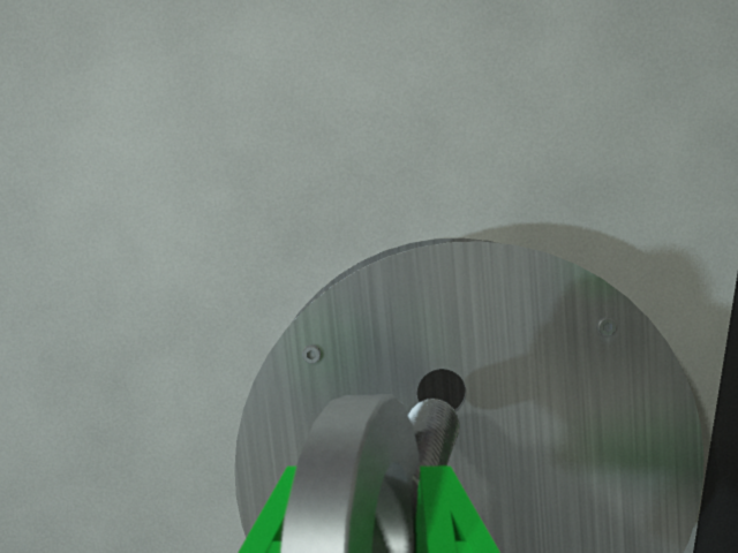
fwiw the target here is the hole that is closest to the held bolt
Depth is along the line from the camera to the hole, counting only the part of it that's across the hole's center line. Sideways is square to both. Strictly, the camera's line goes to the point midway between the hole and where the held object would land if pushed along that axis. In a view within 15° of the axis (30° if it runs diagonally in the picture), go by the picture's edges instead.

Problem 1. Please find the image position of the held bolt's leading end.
[434, 423]
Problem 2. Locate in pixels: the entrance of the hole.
[441, 392]
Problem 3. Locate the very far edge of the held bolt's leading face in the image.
[442, 447]
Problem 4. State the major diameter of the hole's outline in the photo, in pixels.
49 px
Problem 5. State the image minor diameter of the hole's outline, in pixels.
48 px
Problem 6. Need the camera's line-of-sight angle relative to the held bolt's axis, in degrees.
20°
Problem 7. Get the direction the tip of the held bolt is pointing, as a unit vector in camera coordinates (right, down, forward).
[0.28, -0.05, 0.96]
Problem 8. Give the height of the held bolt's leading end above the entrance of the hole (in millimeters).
15.7 mm
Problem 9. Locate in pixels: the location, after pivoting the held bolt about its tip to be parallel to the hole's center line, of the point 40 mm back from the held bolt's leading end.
[475, 548]
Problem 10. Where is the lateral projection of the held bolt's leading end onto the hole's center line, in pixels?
[452, 418]
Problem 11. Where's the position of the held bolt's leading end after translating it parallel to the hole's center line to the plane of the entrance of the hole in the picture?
[426, 396]
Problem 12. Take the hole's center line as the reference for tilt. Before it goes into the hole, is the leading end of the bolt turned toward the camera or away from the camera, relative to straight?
away
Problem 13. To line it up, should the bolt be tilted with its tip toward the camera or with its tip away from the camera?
Tilt it 8° with its tip toward the camera.
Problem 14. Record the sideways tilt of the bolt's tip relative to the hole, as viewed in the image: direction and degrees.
Right, 14°
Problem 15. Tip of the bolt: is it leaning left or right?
Right.
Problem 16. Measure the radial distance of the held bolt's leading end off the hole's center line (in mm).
3.6 mm
